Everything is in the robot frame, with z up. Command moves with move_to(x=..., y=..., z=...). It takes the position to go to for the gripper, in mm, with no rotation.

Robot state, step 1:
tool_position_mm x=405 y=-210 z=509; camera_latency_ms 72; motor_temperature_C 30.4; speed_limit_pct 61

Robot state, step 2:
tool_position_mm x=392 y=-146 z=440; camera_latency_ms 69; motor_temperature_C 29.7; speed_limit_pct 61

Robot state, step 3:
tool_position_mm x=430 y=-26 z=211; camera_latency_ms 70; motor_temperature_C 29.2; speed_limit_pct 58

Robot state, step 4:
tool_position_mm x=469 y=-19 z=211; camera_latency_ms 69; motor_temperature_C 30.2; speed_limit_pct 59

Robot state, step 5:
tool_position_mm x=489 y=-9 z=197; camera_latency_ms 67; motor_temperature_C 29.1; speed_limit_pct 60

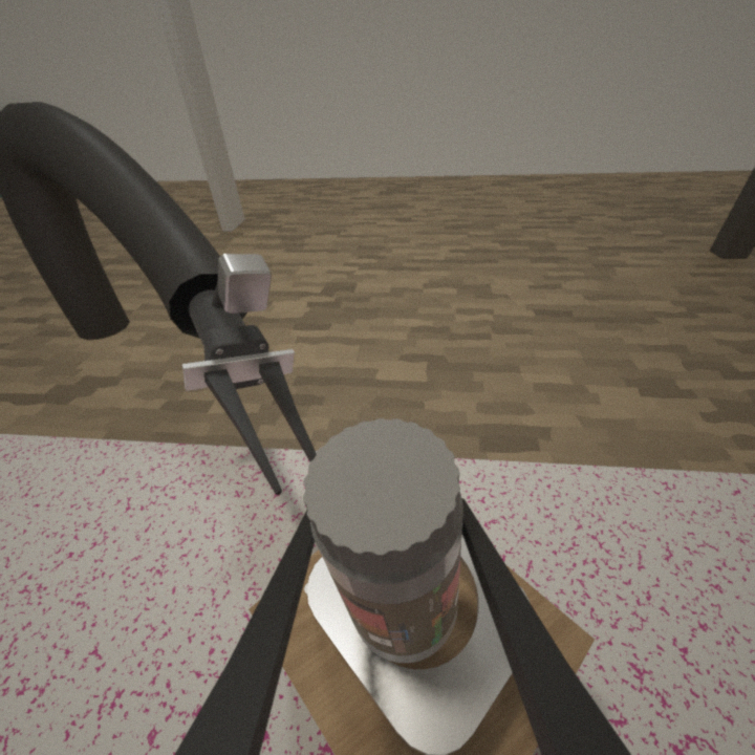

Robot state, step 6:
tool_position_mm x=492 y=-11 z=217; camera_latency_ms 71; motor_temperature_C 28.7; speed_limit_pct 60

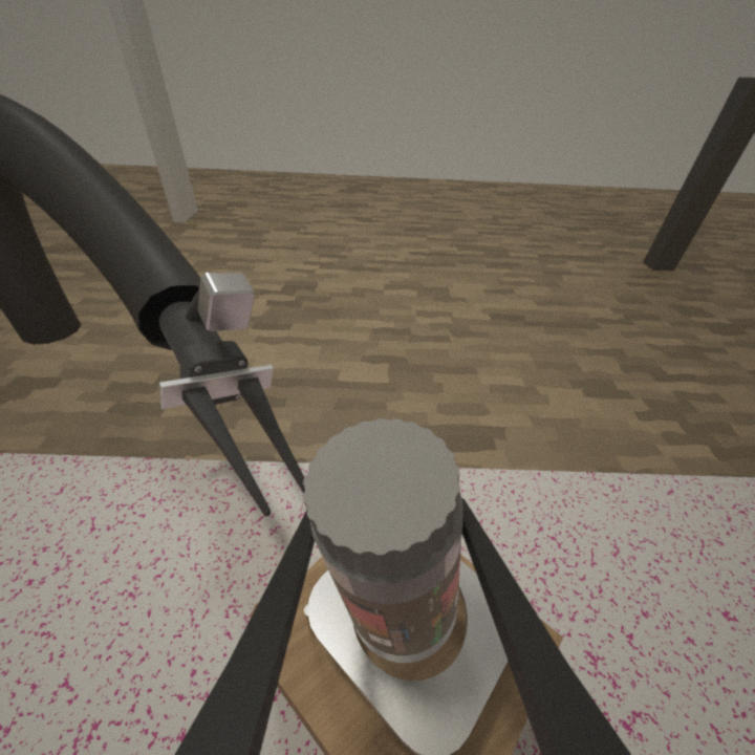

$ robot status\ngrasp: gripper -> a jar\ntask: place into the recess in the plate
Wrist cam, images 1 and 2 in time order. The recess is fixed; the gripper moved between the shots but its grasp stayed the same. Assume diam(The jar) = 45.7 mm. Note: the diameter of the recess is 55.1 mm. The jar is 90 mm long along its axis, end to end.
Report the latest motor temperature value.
28.7 C
